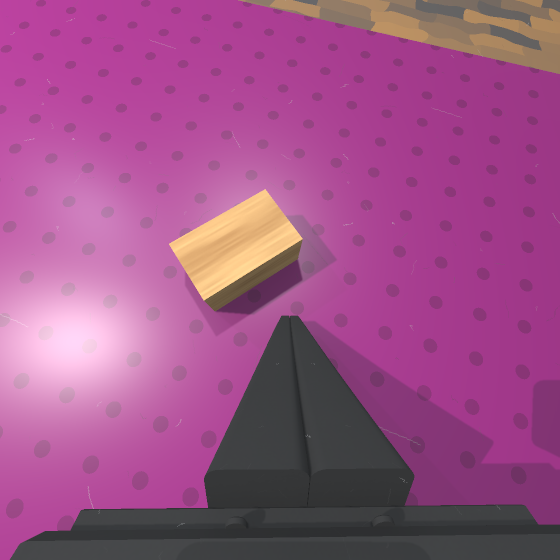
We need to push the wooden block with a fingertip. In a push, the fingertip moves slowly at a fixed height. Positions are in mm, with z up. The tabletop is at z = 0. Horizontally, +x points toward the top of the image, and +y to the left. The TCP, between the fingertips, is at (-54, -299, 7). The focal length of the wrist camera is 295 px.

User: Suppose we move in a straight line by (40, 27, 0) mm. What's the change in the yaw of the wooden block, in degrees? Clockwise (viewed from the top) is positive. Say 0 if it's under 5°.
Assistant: 0

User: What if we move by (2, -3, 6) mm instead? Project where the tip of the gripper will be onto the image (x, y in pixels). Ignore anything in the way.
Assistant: (295, 322)
